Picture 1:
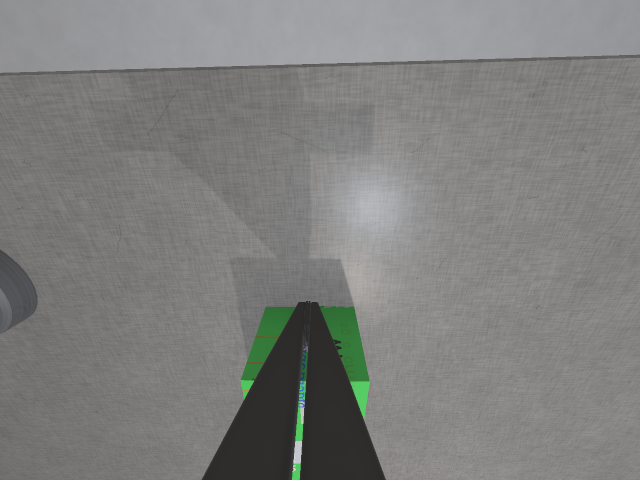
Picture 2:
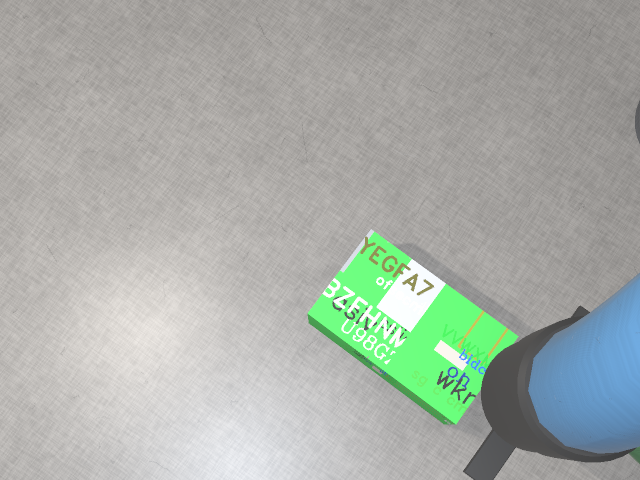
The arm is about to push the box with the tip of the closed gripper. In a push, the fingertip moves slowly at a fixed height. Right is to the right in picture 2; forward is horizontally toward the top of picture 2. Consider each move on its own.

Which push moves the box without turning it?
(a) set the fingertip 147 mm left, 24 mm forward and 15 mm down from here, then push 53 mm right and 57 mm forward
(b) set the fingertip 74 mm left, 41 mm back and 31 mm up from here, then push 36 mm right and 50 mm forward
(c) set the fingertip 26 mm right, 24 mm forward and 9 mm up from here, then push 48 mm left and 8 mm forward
(c)

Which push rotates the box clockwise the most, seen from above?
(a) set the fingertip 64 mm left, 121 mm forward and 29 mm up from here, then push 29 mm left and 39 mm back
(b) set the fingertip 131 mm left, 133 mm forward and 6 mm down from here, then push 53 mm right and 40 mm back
(b)

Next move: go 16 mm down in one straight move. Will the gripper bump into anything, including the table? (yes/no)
no

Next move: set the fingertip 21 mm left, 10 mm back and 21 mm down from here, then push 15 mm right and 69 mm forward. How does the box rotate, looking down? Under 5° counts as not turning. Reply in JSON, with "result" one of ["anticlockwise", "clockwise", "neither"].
{"result": "anticlockwise"}

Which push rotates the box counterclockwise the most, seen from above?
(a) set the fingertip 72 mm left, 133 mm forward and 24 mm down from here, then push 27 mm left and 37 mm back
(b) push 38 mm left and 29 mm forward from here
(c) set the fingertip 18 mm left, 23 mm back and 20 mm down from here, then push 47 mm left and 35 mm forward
(a)

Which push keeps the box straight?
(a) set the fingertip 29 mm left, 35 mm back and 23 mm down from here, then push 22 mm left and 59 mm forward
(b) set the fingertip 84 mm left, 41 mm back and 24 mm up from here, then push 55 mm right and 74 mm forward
(a)

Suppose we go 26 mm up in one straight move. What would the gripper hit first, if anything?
Nothing

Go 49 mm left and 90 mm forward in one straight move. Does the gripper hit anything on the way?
Yes.

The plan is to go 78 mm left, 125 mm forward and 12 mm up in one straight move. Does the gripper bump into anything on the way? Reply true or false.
true
